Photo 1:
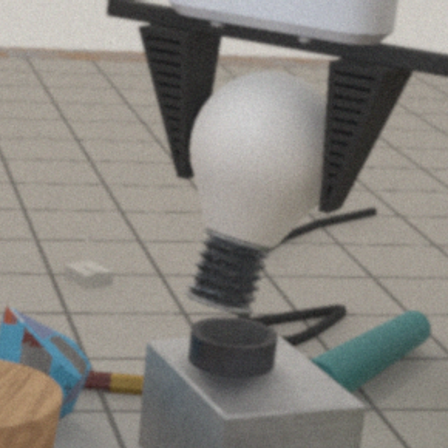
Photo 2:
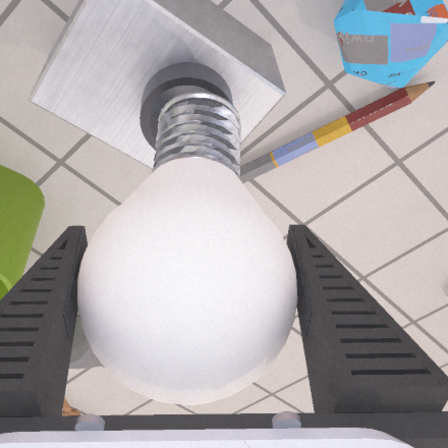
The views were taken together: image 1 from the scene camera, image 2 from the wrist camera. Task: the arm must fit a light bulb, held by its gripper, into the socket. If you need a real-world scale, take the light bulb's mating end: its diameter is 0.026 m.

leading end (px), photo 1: [217, 305]
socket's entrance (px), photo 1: [234, 332]
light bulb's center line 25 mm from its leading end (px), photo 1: [238, 238]
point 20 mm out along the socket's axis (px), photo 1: [239, 280]
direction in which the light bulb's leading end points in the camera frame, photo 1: [-0.28, 0.94, 0.19]
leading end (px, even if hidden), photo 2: [200, 120]
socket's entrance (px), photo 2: [187, 121]
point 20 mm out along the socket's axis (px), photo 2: [187, 154]
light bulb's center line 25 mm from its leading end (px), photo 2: [195, 184]
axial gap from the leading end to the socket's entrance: 11.3 mm
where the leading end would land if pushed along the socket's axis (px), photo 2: [199, 102]
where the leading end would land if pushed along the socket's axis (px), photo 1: [214, 334]
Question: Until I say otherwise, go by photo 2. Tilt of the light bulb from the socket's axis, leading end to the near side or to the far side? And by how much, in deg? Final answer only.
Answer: near side, 16°
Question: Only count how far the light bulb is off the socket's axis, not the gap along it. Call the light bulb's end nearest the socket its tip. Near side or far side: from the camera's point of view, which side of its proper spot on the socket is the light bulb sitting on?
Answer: Near side
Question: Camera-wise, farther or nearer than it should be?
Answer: Nearer
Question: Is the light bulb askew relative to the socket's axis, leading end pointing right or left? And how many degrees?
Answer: right, 5°
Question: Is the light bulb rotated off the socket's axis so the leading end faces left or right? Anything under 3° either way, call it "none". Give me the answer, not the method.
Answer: right
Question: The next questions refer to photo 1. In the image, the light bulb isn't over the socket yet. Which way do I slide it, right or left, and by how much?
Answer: Right, 6.9 mm
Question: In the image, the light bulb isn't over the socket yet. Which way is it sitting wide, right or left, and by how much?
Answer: Left, 6.9 mm
